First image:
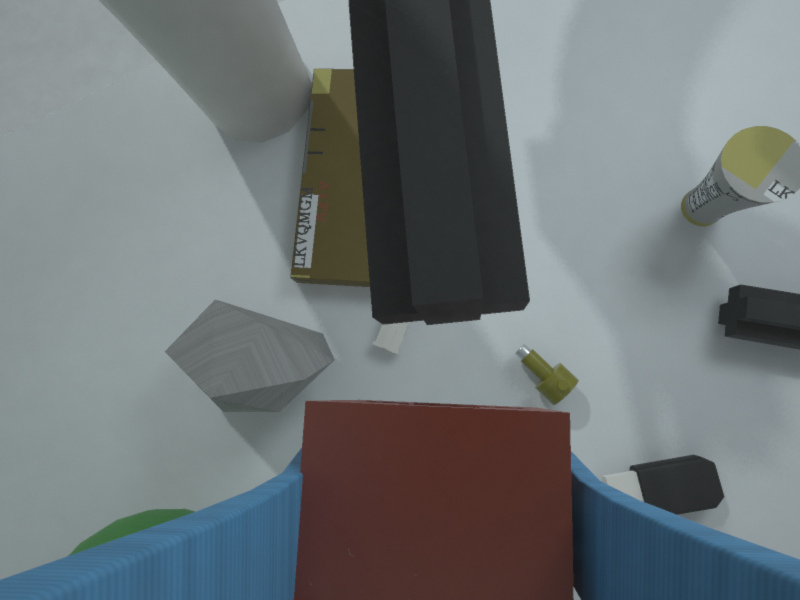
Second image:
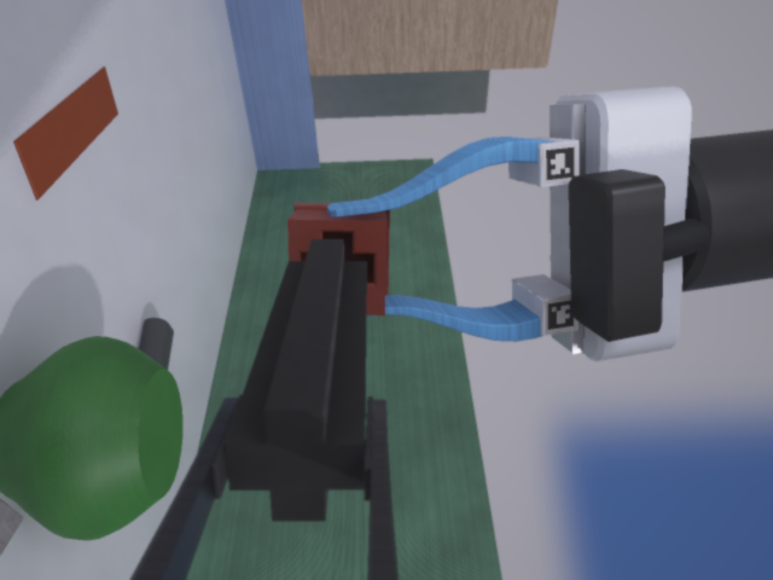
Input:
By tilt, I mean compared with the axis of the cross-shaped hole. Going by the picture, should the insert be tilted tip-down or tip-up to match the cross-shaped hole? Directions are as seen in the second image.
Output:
tip-down

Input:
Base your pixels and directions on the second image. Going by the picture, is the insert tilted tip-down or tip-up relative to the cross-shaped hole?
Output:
tip-up

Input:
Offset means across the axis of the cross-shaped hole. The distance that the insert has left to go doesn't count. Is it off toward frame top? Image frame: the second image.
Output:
Yes

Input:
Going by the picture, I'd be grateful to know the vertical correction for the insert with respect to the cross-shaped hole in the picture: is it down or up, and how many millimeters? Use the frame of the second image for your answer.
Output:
Down, 1.4 mm

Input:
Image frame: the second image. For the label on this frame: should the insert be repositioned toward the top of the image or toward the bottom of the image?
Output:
Bottom

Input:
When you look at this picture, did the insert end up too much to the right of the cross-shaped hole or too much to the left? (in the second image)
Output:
left

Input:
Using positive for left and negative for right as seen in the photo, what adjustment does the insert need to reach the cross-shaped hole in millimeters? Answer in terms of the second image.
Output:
-2.1 mm

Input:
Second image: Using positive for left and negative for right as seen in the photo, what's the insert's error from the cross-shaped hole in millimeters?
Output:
+2.1 mm
